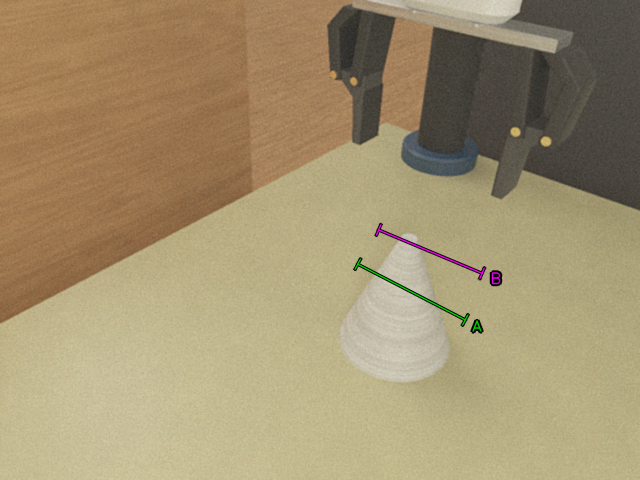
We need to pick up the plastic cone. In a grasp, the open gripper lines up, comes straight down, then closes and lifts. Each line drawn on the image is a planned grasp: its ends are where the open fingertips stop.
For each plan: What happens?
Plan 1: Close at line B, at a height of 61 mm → The fingers miss it, and close on air.
